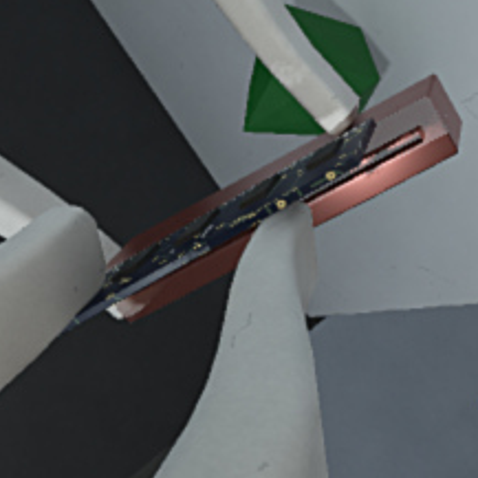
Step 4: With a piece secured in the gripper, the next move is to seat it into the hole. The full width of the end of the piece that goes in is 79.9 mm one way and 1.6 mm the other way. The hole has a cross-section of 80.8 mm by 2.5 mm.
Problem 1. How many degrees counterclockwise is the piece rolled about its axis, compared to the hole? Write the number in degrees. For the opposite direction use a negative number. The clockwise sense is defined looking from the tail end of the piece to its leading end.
1
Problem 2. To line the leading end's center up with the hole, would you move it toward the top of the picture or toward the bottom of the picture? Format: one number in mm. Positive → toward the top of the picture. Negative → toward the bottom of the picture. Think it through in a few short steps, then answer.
Leading end at [208, 216], hole at [267, 218]
Gap along the axis ≈ 16.6 mm
Pushed straight in, it lands at [232, 189]
Its miss has a component of 29.4 px toward the top of the picture
Scale that way ≈ 4.22 px/mm
Offset = 29.4 / 4.22 = 7.0 mm
Final answer: -7.0
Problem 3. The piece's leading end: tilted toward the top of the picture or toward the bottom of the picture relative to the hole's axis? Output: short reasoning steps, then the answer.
Leading end at [208, 216]
30 mm back along its center line: [159, 269]
If it were straight, that would be at [152, 280]
The difference has a component of 11.2 px toward the top of the picture
At about 5.39 px/mm, that's 11.2 / 5.39 = 2.1 mm
Its tail end leans asin(2.1 / 30) = 4° that way, so its leading end points toward the bottom of the picture
Final answer: down
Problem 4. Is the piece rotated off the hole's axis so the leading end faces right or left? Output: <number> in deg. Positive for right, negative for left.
-3
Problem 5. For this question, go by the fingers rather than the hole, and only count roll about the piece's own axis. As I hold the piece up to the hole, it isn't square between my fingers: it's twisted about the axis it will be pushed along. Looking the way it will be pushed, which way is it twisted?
Counterclockwise
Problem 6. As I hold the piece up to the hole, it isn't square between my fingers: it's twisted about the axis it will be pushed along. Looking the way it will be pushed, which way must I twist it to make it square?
Clockwise
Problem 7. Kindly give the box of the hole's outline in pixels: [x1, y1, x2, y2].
[128, 134, 419, 294]
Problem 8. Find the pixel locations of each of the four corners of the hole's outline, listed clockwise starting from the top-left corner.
[128, 285], [414, 134], [419, 144], [135, 294]
